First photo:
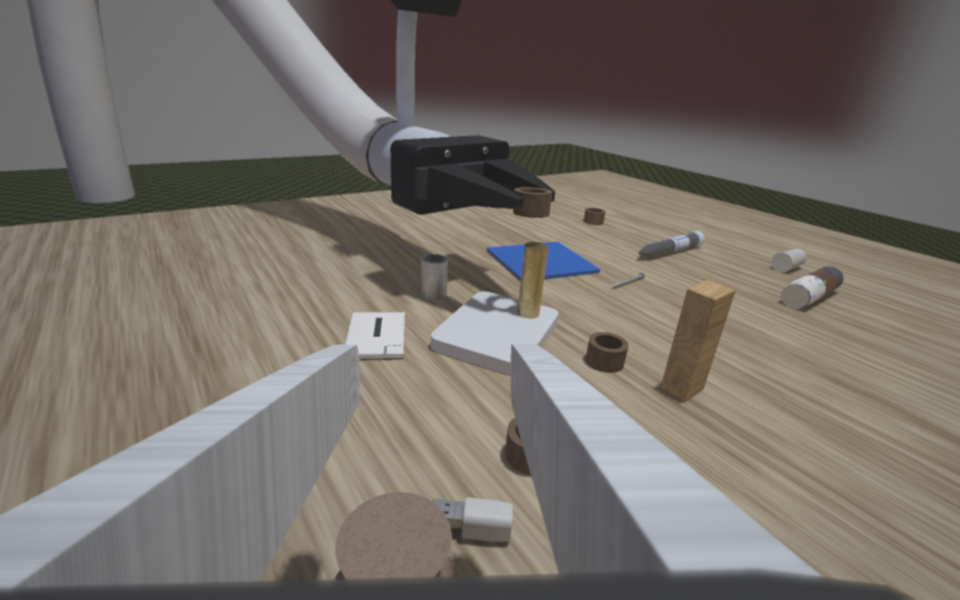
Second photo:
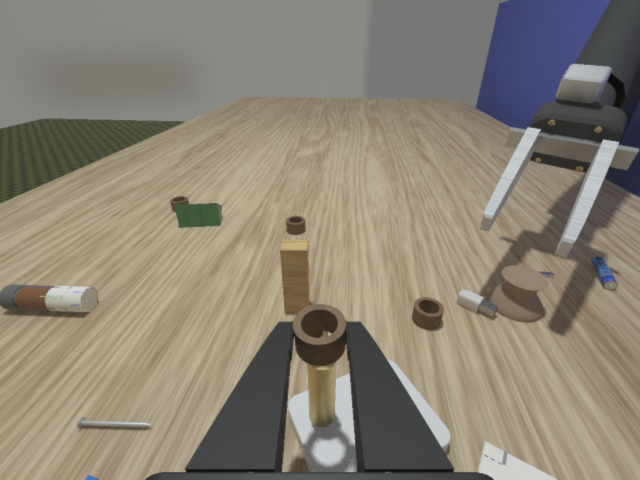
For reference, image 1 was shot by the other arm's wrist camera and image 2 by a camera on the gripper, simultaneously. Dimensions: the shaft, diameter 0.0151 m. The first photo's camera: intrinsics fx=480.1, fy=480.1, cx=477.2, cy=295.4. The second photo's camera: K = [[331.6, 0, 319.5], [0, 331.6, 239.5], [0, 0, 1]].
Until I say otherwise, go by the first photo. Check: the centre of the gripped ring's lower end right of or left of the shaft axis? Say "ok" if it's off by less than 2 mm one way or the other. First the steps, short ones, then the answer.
Leading end at (531, 214), shaft at (536, 245)
Gap along the axis ≈ 18.4 mm
Pushed straight on, it lands at (528, 241)
Its miss has a component of 8.6 px left
Scale that way ≈ 1.57 px/mm
Offset = 8.6 / 1.57 = 5.5 mm
So: left
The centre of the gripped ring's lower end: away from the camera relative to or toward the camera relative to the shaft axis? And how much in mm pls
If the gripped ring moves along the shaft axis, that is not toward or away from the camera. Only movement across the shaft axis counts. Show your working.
The first photo: leading end at (531, 214), shaft at (536, 245)
The second photo: leading end at (320, 344), shaft at (322, 357)
Let g be the gap along the axis, d the offset away from the first photo's camera, and s the offset to the right in the first photo
s ≈ -5.5 mm
In the first photo it looks 19.4 mm out along the axis: 0.94 g + 0.33 d = 19.4
In the second photo it looks 5.6 mm out along the axis: 0.64 g - 0.52 d + 0.57 s = 5.6
Solving: g = 18.5 mm, d = 6.0 mm
So: away, 6.0 mm
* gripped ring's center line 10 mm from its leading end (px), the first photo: (532, 198)
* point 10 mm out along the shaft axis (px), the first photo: (538, 230)
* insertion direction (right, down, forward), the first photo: [-0.06, 0.90, 0.44]
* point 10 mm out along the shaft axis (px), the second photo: (322, 343)
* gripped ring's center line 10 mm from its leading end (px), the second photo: (319, 330)
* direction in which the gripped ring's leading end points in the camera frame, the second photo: [0.04, 0.83, 0.56]
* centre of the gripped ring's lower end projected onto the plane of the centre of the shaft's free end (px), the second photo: (320, 371)
